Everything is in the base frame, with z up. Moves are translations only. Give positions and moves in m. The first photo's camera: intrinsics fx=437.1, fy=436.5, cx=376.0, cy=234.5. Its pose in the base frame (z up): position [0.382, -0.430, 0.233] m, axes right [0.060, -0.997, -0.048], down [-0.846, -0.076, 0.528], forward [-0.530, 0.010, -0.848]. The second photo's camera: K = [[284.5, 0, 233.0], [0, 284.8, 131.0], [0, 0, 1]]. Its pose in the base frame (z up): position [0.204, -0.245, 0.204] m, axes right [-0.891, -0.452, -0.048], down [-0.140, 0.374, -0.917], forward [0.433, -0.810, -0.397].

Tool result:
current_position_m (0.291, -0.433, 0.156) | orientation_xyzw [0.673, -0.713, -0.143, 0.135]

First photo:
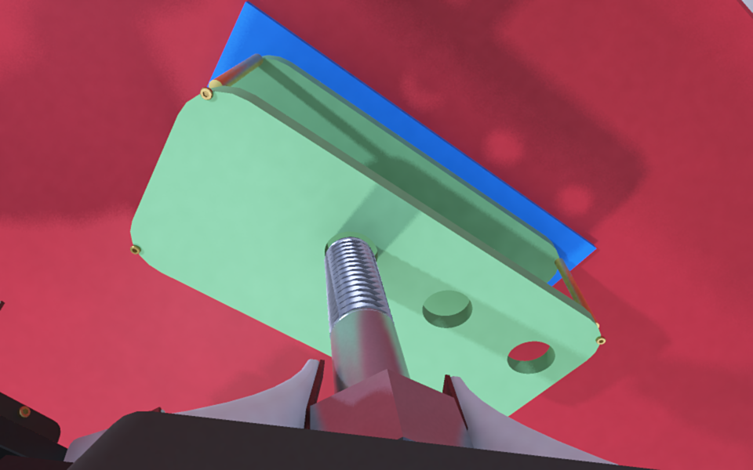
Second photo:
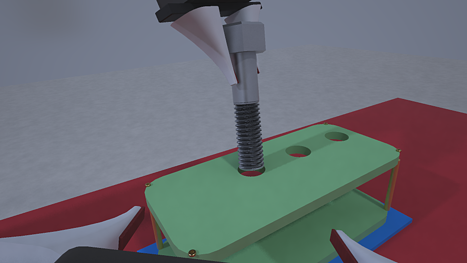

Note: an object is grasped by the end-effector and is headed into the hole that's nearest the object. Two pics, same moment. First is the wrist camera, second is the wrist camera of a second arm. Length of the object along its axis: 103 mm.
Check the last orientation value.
[0.673, -0.713, -0.143, 0.135]
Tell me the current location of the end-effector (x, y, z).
(0.291, -0.433, 0.156)
